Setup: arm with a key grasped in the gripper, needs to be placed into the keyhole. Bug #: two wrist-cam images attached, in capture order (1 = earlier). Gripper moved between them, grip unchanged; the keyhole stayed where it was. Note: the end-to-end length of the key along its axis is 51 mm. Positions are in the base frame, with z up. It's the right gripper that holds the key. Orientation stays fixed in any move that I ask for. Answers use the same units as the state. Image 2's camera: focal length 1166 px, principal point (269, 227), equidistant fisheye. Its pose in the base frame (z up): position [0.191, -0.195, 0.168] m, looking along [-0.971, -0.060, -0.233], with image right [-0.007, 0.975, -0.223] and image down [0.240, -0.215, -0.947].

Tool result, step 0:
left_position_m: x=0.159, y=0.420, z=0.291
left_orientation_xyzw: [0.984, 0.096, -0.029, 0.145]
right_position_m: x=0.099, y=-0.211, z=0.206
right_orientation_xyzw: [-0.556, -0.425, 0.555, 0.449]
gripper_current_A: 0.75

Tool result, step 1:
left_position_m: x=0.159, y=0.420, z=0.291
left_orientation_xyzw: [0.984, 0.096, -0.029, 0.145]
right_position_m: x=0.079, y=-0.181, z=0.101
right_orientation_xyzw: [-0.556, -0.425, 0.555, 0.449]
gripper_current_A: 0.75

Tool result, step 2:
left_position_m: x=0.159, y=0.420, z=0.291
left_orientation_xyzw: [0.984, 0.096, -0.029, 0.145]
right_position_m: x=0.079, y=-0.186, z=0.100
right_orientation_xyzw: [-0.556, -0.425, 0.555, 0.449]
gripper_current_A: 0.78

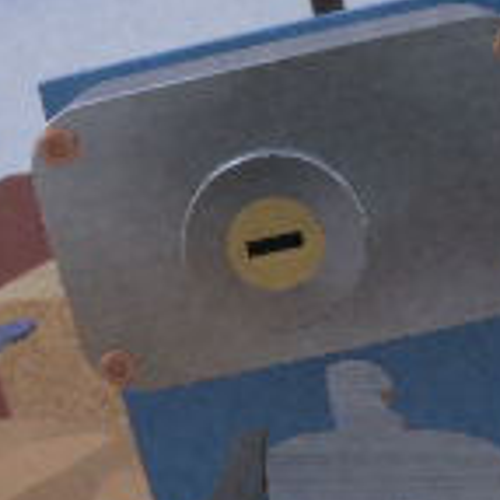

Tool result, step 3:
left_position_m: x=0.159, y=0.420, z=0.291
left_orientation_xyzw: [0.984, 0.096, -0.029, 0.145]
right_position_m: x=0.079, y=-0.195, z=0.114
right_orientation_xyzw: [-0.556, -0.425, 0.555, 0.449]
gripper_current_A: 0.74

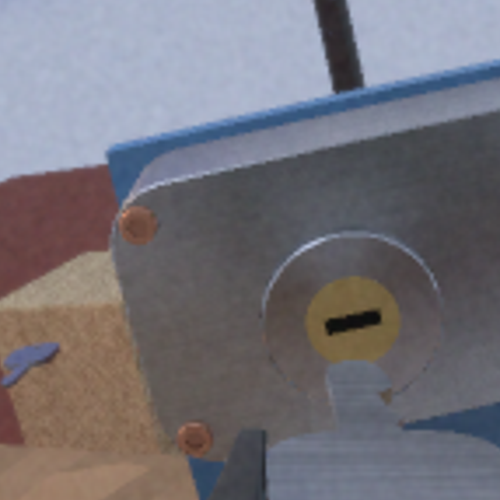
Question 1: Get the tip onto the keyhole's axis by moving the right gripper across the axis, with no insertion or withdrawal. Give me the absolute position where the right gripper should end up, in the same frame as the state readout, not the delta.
x=0.079, y=-0.194, z=0.113
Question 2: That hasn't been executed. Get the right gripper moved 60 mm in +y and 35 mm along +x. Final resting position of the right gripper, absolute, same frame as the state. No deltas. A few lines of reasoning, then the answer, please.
Now at x=0.079, y=-0.195, z=0.114
Move by x=0.035, y=0.060, z=0.000
x: 0.079 + 0.035 = 0.114
y: -0.195 + 0.060 = -0.135
z: 0.114 + 0.000 = 0.114
Answer: x=0.114, y=-0.135, z=0.114
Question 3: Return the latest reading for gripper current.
0.74 A
